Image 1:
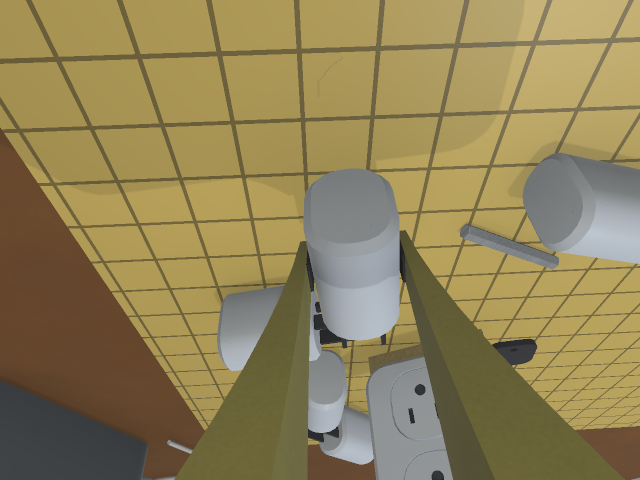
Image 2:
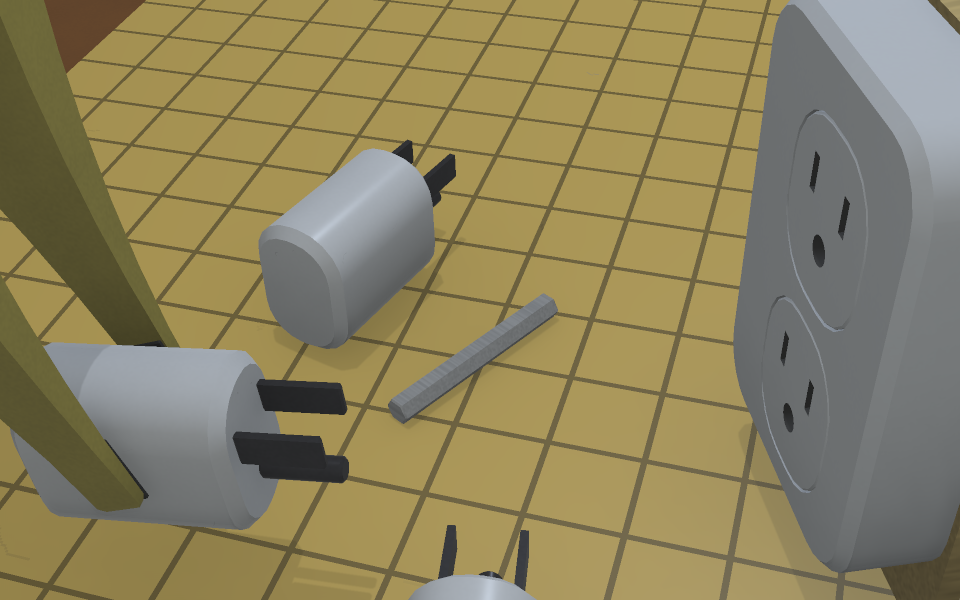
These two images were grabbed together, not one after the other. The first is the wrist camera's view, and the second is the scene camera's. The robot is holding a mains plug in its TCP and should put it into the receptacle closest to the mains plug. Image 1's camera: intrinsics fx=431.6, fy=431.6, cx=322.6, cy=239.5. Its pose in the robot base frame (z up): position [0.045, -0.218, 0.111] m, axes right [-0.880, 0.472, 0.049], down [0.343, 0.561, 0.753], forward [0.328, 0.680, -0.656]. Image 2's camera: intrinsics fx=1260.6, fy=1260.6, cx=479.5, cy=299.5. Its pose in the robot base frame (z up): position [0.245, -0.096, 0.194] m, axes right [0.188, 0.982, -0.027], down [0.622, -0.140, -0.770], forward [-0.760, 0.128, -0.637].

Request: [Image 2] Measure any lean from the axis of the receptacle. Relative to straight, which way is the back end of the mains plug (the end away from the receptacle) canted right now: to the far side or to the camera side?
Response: Far side
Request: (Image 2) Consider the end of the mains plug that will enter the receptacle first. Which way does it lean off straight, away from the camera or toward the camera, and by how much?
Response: Toward the camera, 16°
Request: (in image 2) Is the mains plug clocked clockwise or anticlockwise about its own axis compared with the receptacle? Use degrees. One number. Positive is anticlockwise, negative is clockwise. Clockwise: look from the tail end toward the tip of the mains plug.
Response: 0
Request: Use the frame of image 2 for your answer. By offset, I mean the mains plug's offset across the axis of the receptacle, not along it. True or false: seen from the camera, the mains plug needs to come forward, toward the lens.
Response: True
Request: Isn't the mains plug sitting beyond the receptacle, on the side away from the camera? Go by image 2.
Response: Yes
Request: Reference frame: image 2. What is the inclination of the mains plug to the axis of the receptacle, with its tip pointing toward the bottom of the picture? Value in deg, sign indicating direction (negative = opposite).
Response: 10
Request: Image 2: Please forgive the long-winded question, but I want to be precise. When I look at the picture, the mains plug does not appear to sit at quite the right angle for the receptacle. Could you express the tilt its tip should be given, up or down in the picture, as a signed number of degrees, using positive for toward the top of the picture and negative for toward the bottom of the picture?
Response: +10°
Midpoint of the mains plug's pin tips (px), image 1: [362, 325]
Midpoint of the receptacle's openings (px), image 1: [422, 401]
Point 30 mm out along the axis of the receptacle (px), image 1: [403, 379]
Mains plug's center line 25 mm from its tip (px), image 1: [357, 278]
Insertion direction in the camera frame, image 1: [0.43, 0.58, 0.69]
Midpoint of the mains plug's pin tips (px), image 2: [339, 446]
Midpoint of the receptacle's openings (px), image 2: [792, 394]
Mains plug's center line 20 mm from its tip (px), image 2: [230, 440]
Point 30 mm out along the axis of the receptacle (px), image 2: [626, 414]
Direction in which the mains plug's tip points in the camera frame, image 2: [0.98, 0.03, -0.21]
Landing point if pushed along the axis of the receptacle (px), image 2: [790, 391]
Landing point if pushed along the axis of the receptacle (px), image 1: [424, 400]
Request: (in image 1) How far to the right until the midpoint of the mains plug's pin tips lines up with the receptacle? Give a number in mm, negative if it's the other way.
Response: -1.1
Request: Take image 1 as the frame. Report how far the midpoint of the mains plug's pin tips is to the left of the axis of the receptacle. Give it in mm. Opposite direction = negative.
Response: -1.1
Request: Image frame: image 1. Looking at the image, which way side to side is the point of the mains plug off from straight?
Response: Left
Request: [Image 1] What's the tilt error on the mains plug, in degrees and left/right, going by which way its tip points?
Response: 18° left
